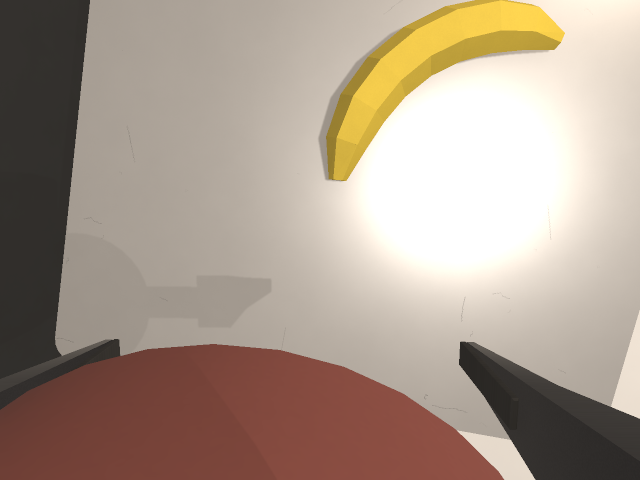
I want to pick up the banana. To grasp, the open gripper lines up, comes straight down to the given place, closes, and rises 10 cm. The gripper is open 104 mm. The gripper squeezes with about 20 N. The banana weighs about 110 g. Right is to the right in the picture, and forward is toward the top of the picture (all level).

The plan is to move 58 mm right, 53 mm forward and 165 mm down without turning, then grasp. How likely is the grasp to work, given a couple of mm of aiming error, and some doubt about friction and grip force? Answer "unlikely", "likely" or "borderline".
borderline

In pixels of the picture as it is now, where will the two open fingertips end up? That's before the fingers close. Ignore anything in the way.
(317, 183) and (465, 184)

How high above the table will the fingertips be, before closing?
3 mm

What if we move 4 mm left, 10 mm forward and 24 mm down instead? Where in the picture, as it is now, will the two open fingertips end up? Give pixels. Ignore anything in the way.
(142, 297) and (427, 299)

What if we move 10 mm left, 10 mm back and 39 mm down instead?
(147, 334) and (401, 336)

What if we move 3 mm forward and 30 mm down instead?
(159, 311) and (431, 313)

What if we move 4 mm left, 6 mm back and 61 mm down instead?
(179, 309) and (404, 311)
